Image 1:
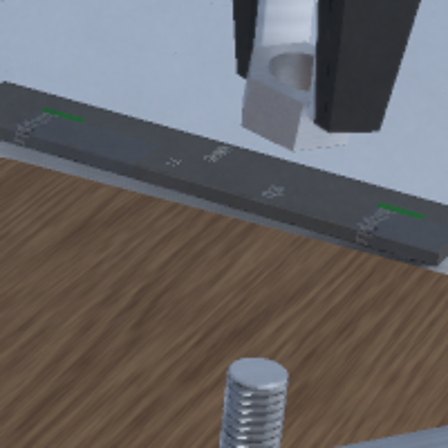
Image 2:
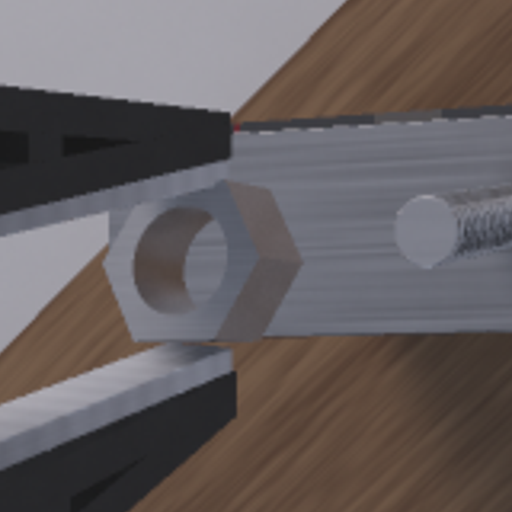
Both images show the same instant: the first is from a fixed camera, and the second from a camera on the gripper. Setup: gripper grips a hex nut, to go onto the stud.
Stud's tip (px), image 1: (258, 371)
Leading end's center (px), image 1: (294, 121)
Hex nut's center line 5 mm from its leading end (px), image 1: (302, 85)
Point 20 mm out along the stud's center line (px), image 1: (275, 227)
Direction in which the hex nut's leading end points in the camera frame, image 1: [-0.17, 0.78, 0.60]
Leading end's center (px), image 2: (228, 265)
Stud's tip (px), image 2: (425, 231)
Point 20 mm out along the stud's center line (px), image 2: (325, 249)
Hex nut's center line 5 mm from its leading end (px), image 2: (193, 261)
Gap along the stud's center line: 33.9 mm
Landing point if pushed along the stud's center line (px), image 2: (417, 231)
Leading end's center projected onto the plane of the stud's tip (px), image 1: (264, 370)
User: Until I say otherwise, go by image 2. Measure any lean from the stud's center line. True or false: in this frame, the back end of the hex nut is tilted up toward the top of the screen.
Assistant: True
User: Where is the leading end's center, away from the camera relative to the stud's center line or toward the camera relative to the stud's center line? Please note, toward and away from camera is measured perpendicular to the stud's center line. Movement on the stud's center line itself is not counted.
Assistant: Away
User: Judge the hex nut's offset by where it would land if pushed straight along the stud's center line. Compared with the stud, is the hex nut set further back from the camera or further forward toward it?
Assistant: Further back
